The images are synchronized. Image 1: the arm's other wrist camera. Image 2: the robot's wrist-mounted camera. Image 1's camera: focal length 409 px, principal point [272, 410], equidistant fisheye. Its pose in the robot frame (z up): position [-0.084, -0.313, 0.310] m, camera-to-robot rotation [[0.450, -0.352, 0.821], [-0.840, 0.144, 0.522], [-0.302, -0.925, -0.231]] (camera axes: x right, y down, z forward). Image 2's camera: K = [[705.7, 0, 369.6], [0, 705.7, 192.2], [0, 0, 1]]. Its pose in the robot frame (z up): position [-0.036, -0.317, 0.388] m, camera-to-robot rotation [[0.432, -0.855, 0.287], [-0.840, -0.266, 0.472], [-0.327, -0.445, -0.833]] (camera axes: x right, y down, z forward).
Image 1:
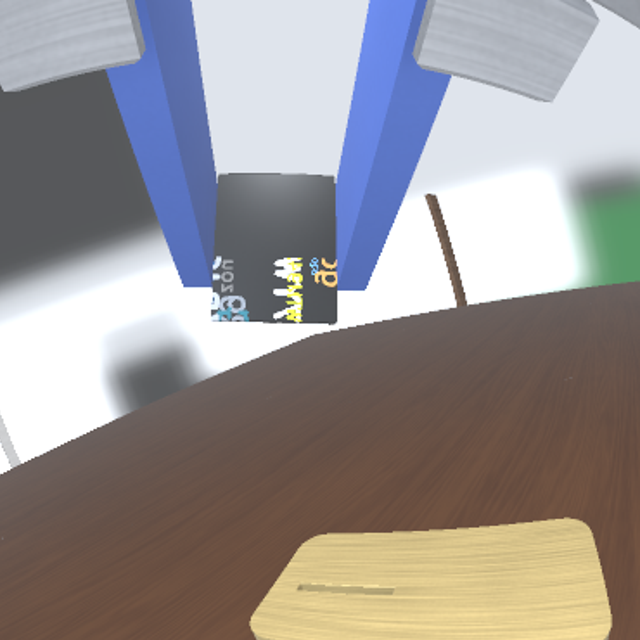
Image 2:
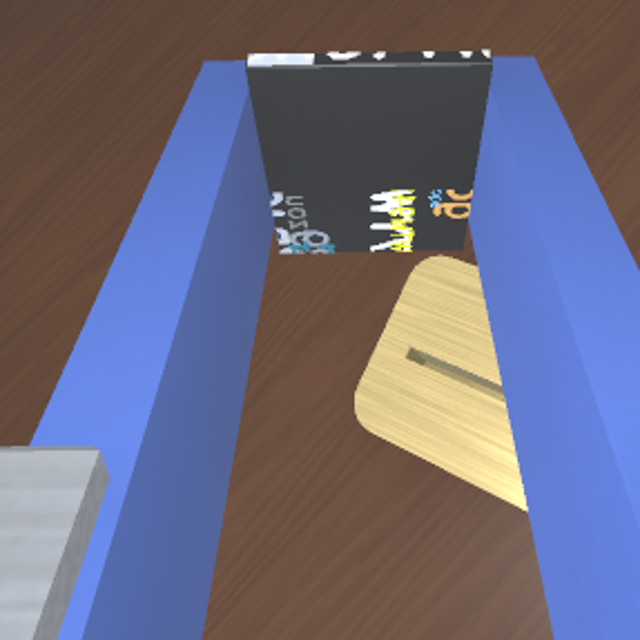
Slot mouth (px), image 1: [343, 589]
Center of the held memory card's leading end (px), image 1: [273, 322]
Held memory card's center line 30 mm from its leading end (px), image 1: [276, 183]
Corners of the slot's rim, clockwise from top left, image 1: [300, 582], [394, 586], [391, 594], [296, 589]
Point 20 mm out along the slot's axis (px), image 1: [322, 521]
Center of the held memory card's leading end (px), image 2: [371, 246]
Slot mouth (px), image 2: [459, 374]
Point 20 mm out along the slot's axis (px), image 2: [434, 348]
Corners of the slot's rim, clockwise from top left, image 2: [410, 346], [517, 392], [512, 404], [405, 357]
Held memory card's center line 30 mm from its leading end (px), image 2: [369, 73]
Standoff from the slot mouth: 63 mm
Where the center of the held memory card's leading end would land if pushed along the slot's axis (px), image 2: [470, 361]
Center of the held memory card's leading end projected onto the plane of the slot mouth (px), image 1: [351, 580]
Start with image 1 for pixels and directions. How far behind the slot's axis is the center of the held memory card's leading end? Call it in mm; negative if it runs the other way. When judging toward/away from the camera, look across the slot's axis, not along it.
2
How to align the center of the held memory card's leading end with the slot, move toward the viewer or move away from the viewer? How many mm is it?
Toward, 2 mm
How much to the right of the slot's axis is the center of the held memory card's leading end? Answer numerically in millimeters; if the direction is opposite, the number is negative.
3
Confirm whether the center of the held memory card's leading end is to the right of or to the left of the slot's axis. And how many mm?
Right, 3 mm
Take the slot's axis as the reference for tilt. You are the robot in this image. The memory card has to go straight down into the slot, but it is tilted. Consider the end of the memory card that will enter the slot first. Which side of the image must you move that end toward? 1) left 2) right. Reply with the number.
2
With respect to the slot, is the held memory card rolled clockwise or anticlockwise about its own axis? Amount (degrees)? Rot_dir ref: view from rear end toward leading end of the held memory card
Anticlockwise, 30 degrees
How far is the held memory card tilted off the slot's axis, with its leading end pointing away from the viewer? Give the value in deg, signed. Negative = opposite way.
-11
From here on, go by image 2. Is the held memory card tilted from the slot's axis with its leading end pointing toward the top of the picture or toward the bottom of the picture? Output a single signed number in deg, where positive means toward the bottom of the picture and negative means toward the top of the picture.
11
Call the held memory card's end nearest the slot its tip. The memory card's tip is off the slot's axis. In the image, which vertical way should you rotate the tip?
Up
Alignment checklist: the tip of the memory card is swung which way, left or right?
left
